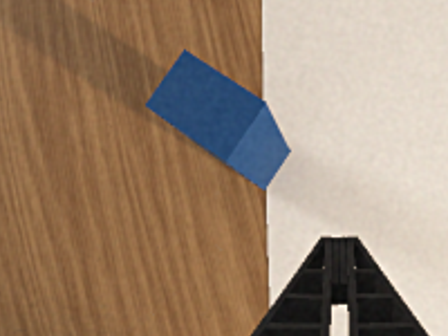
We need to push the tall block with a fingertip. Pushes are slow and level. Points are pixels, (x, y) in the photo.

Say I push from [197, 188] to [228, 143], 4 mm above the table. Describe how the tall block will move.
It slides, and turns clockwise by about 25° (seen from above).
